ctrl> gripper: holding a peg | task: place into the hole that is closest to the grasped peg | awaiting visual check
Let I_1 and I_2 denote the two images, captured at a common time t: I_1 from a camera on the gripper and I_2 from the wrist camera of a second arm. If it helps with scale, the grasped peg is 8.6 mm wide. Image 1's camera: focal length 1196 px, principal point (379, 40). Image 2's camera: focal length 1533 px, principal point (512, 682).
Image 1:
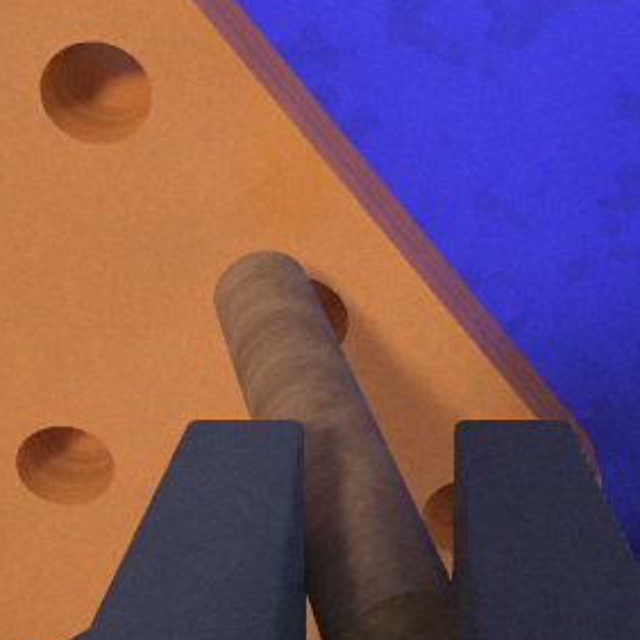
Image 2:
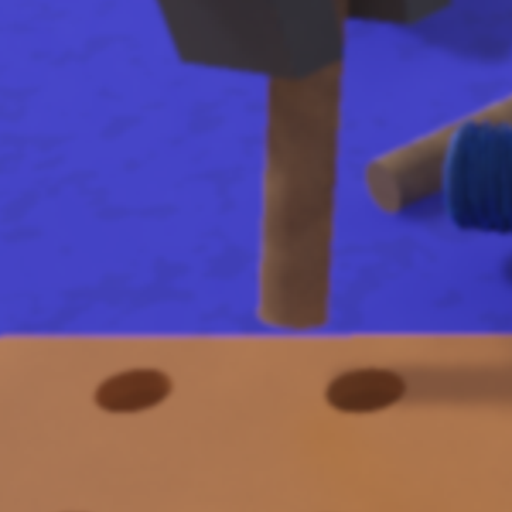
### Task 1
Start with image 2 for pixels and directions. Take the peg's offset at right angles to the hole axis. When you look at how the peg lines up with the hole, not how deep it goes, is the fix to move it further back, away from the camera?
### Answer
No
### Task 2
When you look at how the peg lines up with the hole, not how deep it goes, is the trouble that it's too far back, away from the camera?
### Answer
Yes
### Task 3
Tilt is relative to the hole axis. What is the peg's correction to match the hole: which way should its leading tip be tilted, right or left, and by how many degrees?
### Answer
Right, 13 degrees
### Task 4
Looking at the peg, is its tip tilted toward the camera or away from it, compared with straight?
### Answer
toward
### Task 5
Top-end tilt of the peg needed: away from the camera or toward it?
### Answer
The top end needs tilting 11° toward the camera.
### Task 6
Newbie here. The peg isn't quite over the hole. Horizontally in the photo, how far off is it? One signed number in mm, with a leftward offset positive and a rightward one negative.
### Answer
+7.2 mm
